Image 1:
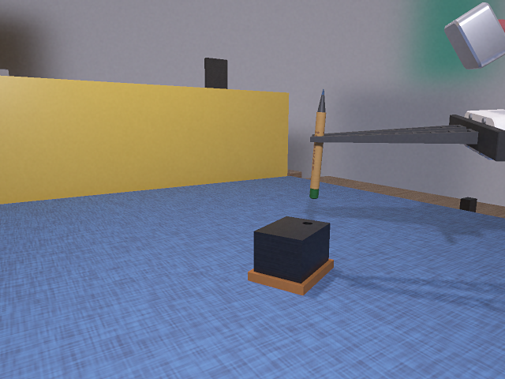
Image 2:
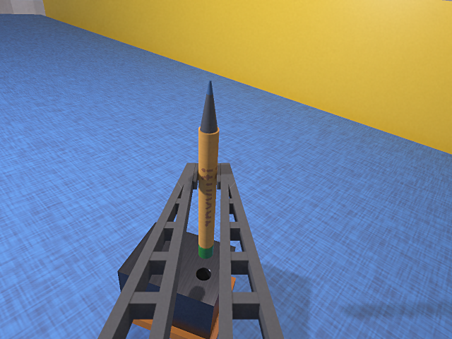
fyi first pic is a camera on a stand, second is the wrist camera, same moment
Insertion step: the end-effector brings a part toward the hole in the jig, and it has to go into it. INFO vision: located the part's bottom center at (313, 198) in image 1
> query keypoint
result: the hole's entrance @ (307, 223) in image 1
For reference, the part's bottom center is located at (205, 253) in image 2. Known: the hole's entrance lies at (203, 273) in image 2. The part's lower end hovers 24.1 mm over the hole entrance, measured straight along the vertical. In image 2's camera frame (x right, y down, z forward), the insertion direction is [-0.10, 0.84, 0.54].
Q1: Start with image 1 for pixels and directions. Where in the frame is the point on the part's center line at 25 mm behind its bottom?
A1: (316, 171)
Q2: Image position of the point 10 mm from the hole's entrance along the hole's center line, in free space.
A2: (307, 212)
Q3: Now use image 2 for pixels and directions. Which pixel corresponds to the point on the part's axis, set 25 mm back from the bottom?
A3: (206, 222)
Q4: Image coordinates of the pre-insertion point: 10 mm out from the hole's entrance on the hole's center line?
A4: (204, 263)
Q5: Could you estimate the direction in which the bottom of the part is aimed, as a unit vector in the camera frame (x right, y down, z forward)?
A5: [-0.05, 0.81, 0.59]
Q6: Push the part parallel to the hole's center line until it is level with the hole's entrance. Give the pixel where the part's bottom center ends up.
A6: (203, 281)
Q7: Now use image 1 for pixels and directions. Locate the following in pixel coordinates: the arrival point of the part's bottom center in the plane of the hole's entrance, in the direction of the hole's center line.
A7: (312, 223)
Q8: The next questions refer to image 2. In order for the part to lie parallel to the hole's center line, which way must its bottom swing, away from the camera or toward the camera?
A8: Toward
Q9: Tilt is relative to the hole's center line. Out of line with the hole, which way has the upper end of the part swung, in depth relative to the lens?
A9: Toward the lens
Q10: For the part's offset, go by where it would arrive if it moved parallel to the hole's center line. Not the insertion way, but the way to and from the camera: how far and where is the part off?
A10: 5.0 mm too close to the camera
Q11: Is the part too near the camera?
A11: Yes
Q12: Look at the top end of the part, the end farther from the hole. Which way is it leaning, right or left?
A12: Left
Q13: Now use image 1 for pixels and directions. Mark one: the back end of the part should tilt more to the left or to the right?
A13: left
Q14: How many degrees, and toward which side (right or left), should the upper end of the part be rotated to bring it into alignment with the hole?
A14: 3.0° to the left
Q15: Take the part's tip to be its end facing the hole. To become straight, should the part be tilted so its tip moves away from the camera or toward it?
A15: It should be tilted so its tip moves toward the camera.
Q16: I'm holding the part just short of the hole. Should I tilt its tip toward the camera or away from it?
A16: Toward the camera.
